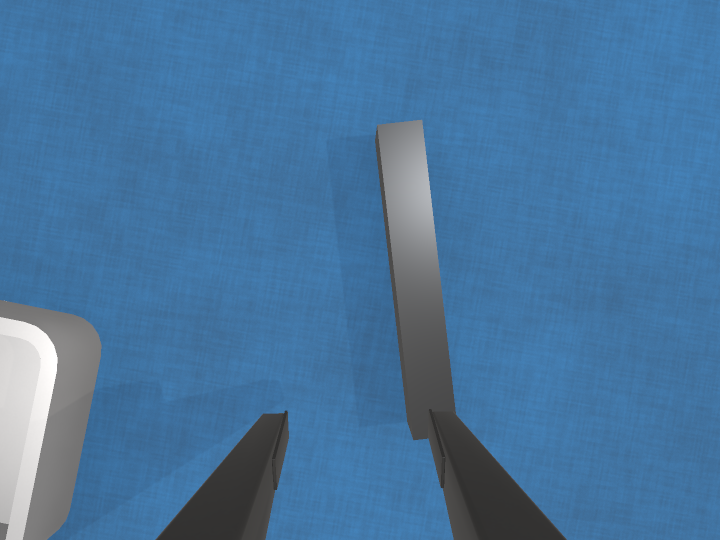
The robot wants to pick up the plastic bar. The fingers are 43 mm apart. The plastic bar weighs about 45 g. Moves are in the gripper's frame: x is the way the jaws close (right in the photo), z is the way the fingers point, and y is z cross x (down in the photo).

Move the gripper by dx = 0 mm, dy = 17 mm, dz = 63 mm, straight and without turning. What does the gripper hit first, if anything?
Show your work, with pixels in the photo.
Path of the gripper's tip: [358, 423] to [357, 375]
Height above the table: 62 mm to -3 mm
After 40 mm, a finger hits the plastic bar at [413, 400].
Answer: The plastic bar

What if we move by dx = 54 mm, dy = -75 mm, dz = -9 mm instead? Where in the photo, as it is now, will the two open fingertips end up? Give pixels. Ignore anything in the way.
[485, 176] and [658, 175]

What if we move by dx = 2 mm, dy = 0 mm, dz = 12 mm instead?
[298, 403] and [428, 402]
